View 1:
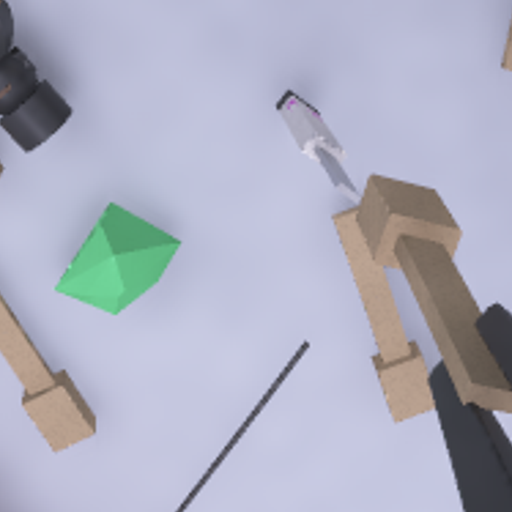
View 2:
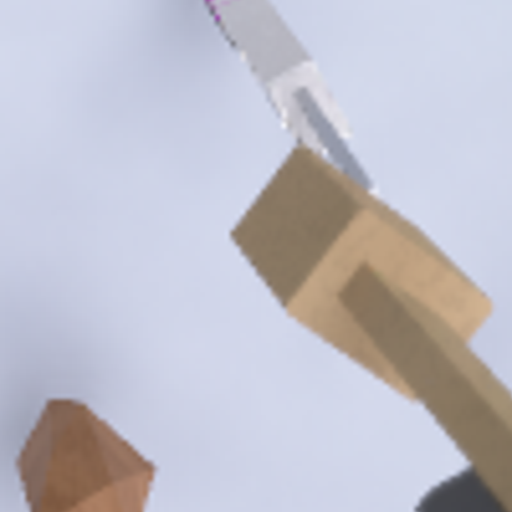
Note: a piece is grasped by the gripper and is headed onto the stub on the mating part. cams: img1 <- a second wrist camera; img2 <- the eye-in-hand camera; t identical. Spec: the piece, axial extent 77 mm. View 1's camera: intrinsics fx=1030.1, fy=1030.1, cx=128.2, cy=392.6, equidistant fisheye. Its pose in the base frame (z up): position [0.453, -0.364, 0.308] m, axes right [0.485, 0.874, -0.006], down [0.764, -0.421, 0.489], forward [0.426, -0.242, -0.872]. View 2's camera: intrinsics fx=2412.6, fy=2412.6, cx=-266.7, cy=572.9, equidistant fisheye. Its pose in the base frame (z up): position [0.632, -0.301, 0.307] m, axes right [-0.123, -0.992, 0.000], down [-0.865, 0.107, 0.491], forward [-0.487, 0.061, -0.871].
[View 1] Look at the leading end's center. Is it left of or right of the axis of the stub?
right
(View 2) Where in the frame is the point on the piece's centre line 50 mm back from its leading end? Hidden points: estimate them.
(493, 428)
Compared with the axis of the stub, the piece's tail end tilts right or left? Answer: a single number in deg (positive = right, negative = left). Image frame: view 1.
0
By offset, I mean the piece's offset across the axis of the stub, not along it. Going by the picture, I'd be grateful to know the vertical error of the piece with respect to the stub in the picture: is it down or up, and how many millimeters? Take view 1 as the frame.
Up, 1.2 mm
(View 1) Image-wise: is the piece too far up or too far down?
Too far up
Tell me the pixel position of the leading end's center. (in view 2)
(326, 233)
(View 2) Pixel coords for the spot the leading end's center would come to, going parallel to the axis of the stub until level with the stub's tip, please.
(302, 194)
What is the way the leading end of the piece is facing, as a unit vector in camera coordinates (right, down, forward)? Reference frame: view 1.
[0.01, -0.56, 0.83]
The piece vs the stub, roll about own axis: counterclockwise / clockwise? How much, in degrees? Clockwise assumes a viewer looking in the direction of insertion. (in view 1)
counterclockwise, 23°
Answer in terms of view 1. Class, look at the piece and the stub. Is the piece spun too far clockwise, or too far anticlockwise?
anticlockwise
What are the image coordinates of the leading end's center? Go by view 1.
(395, 204)
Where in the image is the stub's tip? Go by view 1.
(348, 192)
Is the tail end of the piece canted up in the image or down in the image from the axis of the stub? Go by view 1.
down
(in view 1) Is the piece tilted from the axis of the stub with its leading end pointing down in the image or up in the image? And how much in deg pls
up, 5°
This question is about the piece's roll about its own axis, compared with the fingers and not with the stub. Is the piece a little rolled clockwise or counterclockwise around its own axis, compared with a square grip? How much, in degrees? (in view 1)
counterclockwise, 23°
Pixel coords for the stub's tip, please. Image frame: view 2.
(380, 215)
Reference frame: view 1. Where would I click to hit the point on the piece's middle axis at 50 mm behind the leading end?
(453, 315)
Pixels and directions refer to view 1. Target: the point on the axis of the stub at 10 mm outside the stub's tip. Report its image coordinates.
(357, 207)
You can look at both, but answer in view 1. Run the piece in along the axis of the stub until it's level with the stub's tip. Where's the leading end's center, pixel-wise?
(385, 189)
